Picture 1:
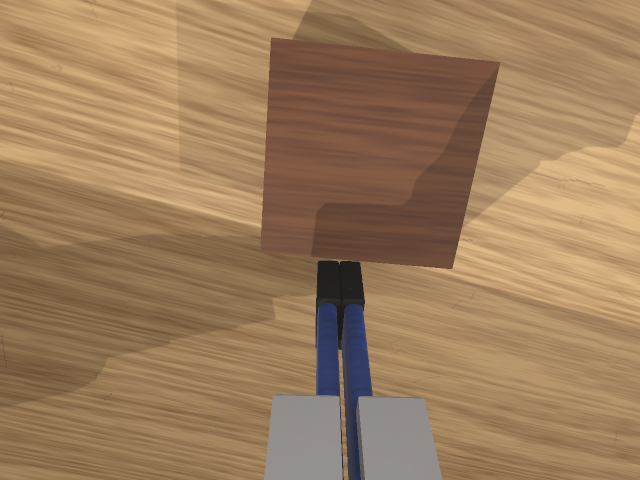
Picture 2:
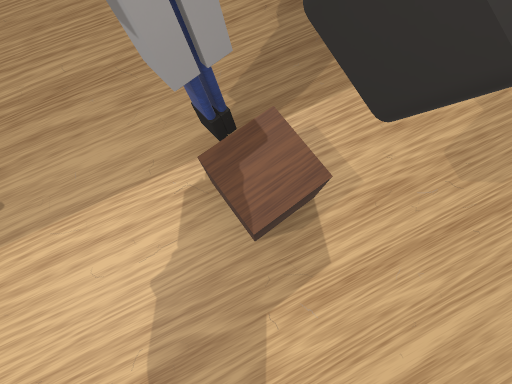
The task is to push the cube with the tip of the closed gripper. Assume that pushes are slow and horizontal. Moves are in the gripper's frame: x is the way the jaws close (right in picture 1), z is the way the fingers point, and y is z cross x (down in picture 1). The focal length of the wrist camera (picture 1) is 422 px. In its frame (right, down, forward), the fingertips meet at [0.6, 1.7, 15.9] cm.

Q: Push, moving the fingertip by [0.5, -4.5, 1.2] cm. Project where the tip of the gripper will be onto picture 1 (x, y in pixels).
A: [357, 162]

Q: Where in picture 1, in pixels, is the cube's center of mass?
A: [360, 148]

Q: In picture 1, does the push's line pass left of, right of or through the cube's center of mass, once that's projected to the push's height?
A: Through it

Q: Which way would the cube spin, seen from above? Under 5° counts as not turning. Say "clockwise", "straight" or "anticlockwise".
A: straight

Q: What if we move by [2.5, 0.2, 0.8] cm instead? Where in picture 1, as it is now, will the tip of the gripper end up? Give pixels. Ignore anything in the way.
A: [399, 277]

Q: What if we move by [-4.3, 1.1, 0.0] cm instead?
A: [224, 303]

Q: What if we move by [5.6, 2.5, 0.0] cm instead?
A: [469, 333]
